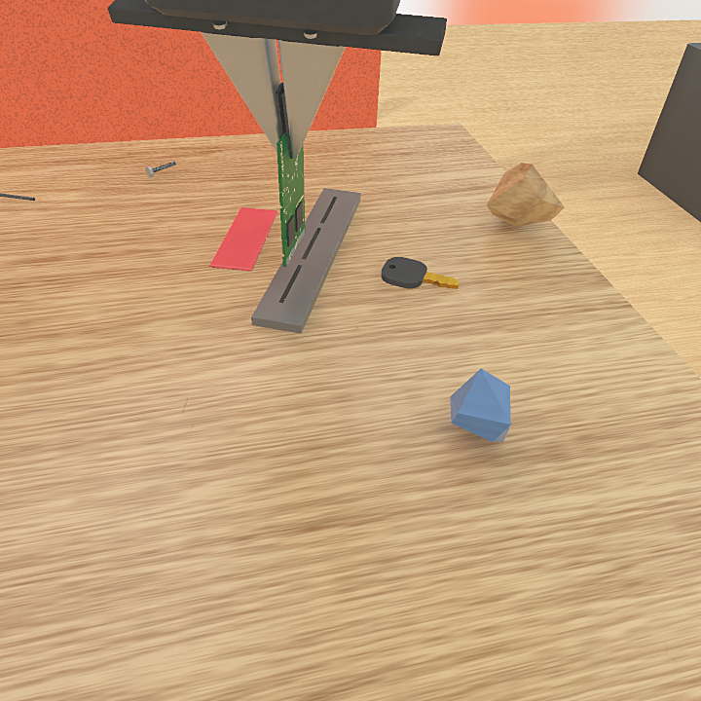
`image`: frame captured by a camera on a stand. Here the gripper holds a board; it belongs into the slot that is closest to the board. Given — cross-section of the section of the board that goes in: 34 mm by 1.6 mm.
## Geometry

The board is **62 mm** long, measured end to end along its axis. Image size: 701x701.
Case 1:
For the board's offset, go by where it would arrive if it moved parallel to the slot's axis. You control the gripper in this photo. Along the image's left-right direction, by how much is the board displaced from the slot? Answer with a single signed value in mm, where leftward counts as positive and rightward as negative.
-2.5 mm
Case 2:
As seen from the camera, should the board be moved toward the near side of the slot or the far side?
near
